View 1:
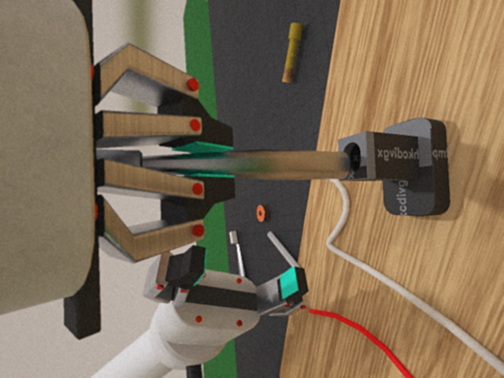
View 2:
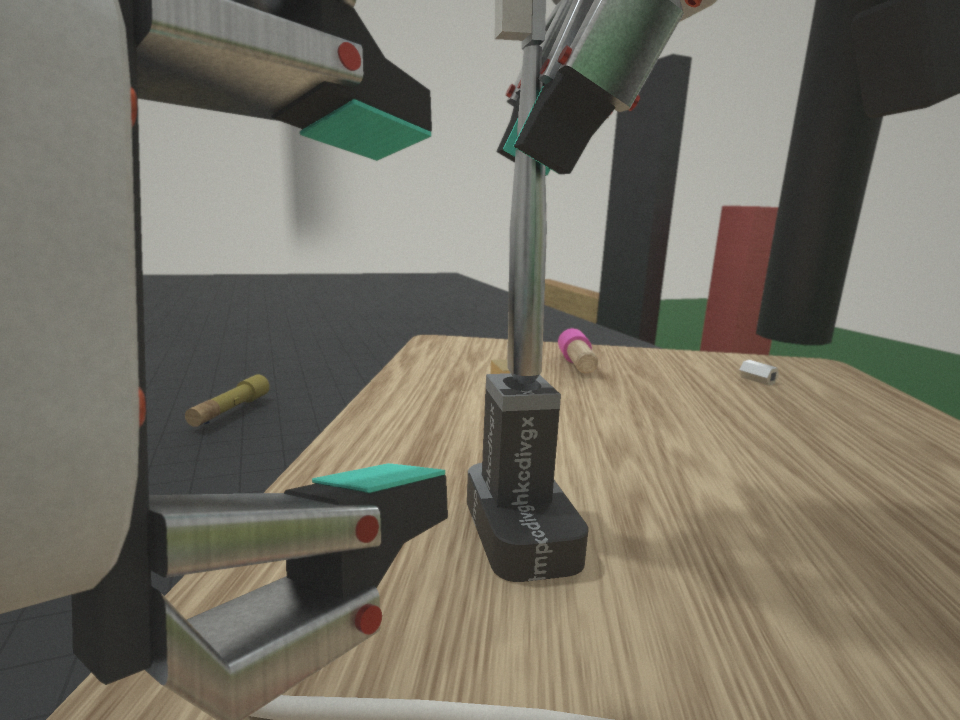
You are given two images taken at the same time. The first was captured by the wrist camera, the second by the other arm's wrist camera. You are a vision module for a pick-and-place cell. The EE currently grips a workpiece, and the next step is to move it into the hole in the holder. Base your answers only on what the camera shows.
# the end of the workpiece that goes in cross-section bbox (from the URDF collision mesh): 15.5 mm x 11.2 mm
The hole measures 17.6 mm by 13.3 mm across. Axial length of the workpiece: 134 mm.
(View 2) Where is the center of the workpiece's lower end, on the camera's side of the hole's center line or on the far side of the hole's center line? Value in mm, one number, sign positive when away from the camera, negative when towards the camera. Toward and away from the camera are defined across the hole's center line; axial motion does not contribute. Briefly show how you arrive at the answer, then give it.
View 2: leading end at [524, 379], hole at [521, 383]
View 1: leading end at [347, 165], hole at [351, 157]
Let g be the gap along the axis, d the offset away from view 2's camera, and s the offset to the right in view 2
s ≈ 0.7 mm
In view 2 it looks 1.3 mm out along the axis: 0.95 g + 0.31 d = 1.3
In view 1 it looks 4.5 mm across the axis (down is positive): -0.99 d + 0.13 s = 4.5
Solving: g = 2.8 mm, d = -4.5 mm
So: -4.5
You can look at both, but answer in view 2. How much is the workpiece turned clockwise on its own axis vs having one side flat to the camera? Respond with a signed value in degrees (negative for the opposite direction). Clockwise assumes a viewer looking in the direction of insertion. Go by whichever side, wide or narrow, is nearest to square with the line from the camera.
-18
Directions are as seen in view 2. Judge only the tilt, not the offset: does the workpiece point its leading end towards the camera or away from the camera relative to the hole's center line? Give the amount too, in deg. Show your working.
If it were straight, the workpiece would be seen about 73° from end-on
It's seen about 71° from end-on
Its tail end leans 73 - 71 = 2° towards the camera, so its leading end points away from the camera
So: Away, 2°
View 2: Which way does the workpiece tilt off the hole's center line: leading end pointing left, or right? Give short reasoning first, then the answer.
Leading end at [524, 379]
50 mm back along its center line: [527, 240]
If it were straight, that would be at [533, 240]
The difference has a component of 5.3 px left
At about 2.95 px/mm, that's 5.3 / 2.95 = 1.8 mm
Its tail end leans asin(1.8 / 50) = 2° that way, so its leading end points right
So: Right
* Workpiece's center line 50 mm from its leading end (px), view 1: [268, 165]
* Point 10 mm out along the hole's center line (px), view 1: [338, 157]
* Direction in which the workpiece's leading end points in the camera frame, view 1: [0.93, -0.03, 0.37]
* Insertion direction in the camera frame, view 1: [0.91, -0.02, 0.41]
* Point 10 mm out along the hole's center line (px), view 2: [523, 357]
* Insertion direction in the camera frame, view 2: [-0.04, 0.96, 0.27]
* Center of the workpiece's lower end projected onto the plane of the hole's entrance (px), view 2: [523, 387]
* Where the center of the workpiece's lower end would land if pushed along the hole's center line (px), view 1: [351, 165]
